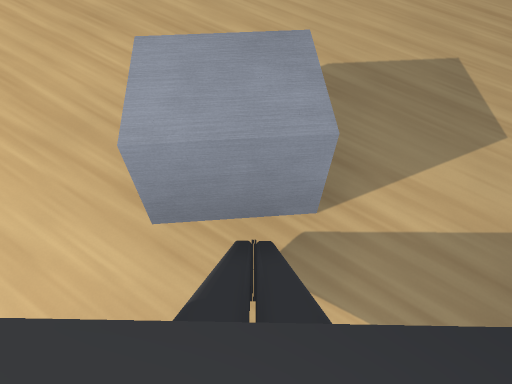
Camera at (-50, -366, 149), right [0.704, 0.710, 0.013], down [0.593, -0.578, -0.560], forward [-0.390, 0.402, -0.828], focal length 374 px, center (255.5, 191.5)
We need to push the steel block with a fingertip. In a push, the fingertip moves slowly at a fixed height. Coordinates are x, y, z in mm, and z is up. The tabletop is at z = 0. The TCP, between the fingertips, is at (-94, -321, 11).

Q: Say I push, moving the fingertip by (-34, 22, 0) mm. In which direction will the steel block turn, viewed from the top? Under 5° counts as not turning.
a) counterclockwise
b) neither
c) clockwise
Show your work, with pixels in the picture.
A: The push goes from (253, 256) to (236, 176).
In the picture, it goes mostly up.
The center of mass is at (229, 128). Projected to the push's height, it's at (231, 152).
The push's line passes through the center of mass.
Pushing up, through the center of mass, slides it with almost no turn.
Answer: b

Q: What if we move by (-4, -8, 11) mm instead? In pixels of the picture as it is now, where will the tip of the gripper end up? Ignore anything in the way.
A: (231, 251)
